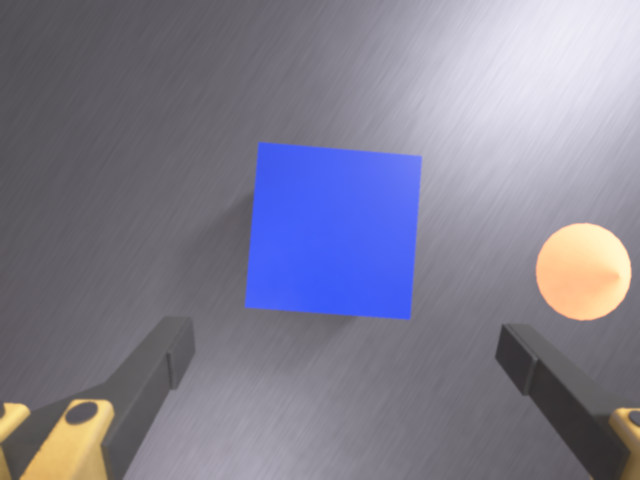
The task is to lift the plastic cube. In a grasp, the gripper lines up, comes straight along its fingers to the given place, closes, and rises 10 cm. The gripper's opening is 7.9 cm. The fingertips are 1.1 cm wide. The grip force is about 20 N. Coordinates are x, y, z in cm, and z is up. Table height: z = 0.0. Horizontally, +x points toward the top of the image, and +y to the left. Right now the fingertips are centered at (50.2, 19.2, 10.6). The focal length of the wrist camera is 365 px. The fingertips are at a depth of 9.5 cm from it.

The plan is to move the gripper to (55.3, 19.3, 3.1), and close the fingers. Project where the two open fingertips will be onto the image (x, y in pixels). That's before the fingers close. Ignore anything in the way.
(244, 184) and (413, 189)

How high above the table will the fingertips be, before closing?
3.1 cm

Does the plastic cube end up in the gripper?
Yes
